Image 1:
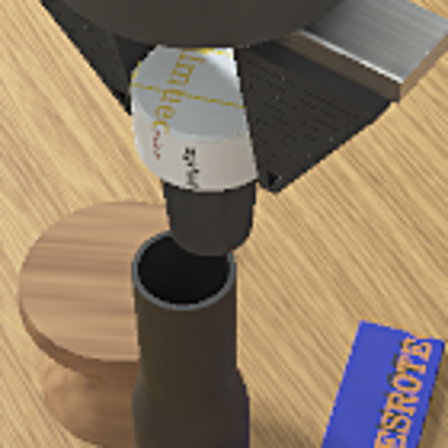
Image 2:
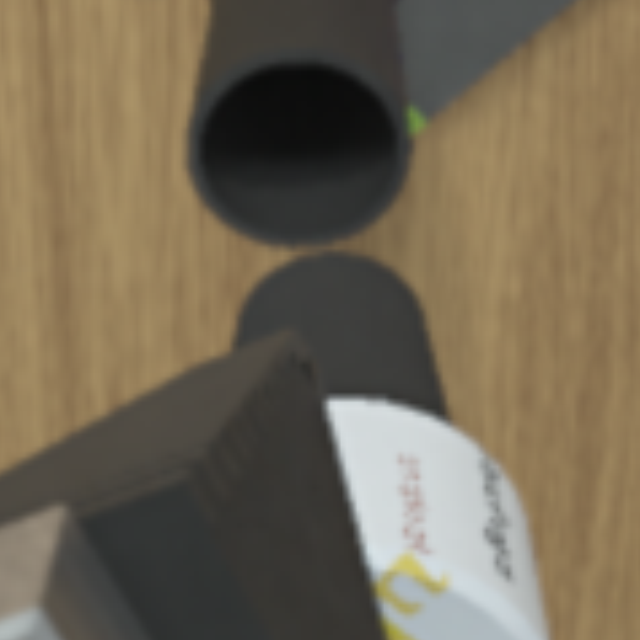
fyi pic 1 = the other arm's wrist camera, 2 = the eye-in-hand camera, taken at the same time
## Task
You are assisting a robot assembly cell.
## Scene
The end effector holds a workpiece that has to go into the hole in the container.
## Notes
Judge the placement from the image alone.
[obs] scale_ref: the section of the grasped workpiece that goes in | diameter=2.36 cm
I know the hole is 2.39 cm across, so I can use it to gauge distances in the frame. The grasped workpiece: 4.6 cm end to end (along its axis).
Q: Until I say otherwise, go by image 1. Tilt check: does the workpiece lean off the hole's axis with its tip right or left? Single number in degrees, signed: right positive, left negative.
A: 0.0

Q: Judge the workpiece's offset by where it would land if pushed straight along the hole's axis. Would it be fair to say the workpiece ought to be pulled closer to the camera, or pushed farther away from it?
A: pushed

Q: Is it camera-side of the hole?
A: Yes.
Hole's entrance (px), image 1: (183, 268)
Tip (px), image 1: (210, 224)
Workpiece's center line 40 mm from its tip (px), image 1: (208, 102)
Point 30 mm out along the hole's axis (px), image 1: (180, 189)
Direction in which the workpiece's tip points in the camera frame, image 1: [-0.03, 0.58, 0.82]
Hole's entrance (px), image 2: (299, 150)
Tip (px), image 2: (331, 333)
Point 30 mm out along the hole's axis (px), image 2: (294, 306)
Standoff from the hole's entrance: 23.4 mm
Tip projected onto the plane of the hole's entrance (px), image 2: (330, 210)
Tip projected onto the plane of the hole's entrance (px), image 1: (211, 284)

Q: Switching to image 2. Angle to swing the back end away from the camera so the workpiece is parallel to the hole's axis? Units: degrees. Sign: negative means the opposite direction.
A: 0.0

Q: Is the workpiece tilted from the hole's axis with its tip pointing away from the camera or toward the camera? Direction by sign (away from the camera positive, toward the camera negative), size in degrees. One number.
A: 0.0
